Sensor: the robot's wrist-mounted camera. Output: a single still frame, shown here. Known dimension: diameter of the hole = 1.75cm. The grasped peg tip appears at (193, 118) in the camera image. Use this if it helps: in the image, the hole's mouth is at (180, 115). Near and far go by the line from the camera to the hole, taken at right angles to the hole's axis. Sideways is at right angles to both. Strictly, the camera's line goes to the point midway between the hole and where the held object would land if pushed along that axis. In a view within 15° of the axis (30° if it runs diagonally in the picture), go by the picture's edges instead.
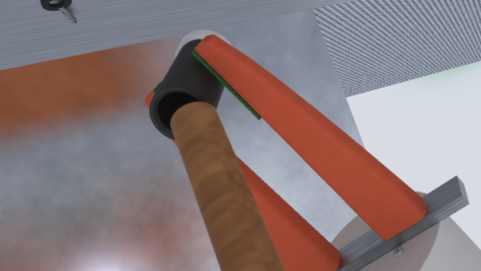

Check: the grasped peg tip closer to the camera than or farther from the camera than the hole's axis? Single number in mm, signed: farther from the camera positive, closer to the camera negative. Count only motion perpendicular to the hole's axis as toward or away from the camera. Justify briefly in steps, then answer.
Tip at (193, 118), hole at (180, 115)
Gap along the axis ≈ 3.9 mm
Pushed straight in, it lands at (195, 112)
Its miss has a component of 8.9 px closer to the camera
Scale that way ≈ 2.32 px/mm
Offset = 8.9 / 2.32 = 3.8 mm
Answer: -3.8
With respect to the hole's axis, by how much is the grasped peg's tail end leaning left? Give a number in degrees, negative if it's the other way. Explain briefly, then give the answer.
Tip at (193, 118)
50 mm back along its center line: (237, 229)
If it were straight, that would be at (155, 208)
The difference has a component of 85.3 px right
At about 3.45 px/mm, that's 85.3 / 3.45 = 24.7 mm
Its tail end leans asin(24.7 / 50) = 30° that way, so its tip points left
Answer: -30
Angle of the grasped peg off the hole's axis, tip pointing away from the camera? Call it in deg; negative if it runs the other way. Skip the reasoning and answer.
-3
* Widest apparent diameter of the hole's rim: 49 px
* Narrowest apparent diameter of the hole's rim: 40 px
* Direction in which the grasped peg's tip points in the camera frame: [-0.37, -0.74, 0.57]
